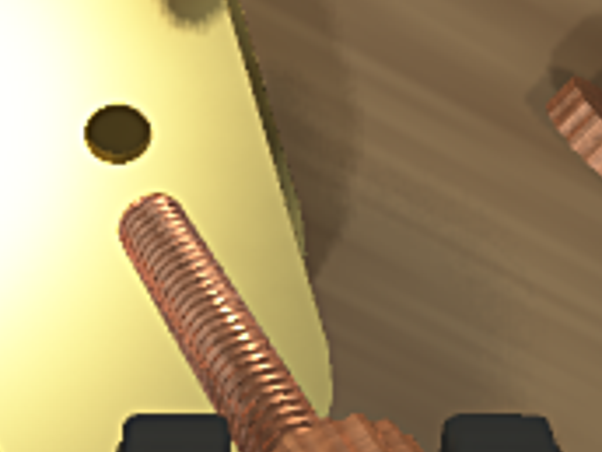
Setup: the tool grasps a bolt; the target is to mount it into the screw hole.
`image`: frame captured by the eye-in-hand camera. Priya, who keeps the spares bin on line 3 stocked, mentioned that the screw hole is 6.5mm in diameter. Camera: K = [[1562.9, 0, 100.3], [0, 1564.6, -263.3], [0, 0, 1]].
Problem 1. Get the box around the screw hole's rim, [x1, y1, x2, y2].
[83, 103, 151, 164]
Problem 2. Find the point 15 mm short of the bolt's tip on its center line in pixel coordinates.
x=216, y=333
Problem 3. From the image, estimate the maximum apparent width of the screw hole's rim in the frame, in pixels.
68
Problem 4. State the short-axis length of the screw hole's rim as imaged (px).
61
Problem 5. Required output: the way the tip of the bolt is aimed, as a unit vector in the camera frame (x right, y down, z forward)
[-0.30, -0.26, 0.92]
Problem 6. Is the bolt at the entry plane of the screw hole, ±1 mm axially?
no
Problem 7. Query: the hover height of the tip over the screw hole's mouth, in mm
19
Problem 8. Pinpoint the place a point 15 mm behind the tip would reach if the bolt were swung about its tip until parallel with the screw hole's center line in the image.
x=154, y=339
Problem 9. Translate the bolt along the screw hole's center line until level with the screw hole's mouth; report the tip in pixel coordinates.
x=145, y=109
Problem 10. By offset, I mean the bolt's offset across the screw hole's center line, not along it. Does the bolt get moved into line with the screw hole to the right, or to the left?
left
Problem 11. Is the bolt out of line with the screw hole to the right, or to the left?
right
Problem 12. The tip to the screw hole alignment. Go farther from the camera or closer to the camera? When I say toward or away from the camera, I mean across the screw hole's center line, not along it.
farther
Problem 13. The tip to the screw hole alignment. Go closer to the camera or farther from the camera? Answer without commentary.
farther
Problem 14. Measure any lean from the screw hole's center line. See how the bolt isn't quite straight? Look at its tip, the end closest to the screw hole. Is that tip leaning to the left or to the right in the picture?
Left
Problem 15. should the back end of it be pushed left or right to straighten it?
left
